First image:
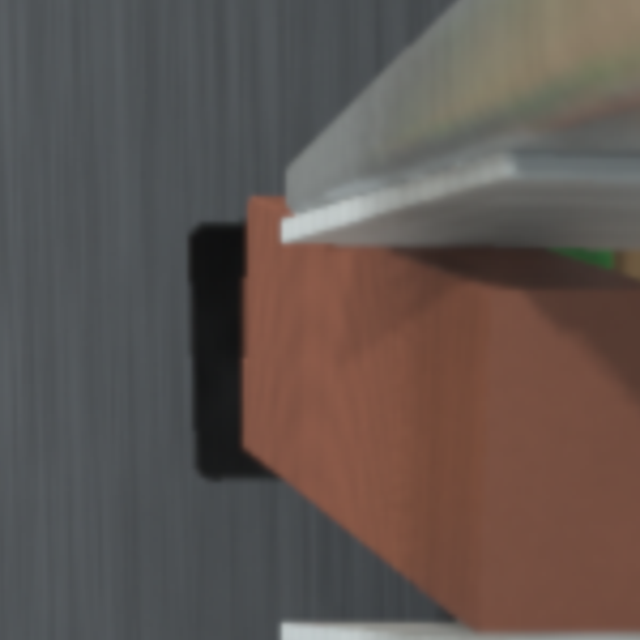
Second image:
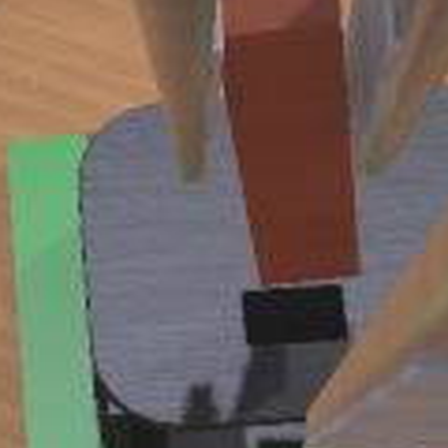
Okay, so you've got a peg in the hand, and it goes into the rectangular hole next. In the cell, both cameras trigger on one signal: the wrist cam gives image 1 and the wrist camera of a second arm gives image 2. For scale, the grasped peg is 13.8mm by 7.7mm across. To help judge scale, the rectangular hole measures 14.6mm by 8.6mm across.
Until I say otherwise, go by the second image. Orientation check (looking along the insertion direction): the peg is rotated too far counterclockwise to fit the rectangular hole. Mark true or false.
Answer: False
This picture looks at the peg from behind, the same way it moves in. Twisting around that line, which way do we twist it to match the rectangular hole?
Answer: Counterclockwise.
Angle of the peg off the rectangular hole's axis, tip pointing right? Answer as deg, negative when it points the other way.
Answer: 8
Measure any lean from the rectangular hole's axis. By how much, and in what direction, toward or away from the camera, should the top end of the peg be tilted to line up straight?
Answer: 2° away from the camera
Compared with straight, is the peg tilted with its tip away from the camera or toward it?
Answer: It's tilted with its tip away from the camera.
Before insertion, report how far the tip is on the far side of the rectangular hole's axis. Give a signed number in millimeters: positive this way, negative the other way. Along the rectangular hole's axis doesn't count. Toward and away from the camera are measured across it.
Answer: 0.3
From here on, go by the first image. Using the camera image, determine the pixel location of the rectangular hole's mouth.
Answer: (267, 349)
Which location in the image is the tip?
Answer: (315, 323)
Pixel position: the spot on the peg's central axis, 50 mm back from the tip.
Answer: (544, 446)
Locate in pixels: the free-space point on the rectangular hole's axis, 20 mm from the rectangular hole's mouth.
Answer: (330, 334)
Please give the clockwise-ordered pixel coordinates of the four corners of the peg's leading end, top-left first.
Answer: (248, 195), (390, 196), (382, 450), (241, 450)
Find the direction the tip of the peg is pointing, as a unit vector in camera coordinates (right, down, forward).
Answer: [-0.11, -0.16, 0.98]
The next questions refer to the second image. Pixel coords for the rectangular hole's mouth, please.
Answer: (294, 315)
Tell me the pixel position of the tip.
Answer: (308, 255)
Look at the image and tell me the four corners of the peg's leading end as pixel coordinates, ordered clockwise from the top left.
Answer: (256, 236), (356, 224), (360, 276), (260, 287)
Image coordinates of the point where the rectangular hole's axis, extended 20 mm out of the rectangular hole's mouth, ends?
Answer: (305, 244)
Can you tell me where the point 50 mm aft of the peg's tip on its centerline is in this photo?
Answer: (279, 32)
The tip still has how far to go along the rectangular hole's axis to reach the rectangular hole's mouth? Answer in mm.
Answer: 16.6 mm
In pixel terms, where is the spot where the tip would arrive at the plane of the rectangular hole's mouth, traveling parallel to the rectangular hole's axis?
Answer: (299, 313)
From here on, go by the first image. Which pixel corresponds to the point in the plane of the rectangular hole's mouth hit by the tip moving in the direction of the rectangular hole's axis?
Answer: (265, 337)
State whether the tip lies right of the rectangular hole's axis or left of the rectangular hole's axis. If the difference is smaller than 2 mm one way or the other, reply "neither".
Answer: neither
